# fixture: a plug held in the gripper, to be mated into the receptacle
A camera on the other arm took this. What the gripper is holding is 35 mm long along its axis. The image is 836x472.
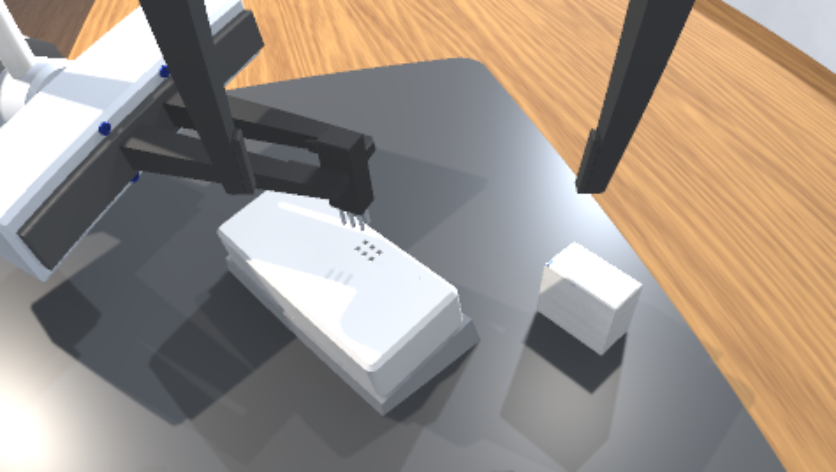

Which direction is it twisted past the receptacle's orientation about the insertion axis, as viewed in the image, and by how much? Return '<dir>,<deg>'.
counterclockwise,19
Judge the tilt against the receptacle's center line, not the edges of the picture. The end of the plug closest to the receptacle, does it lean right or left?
It leans left.
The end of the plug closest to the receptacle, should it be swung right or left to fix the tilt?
It should be swung right.
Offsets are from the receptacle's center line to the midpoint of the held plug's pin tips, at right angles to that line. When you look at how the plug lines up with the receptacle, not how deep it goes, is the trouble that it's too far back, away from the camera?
Yes
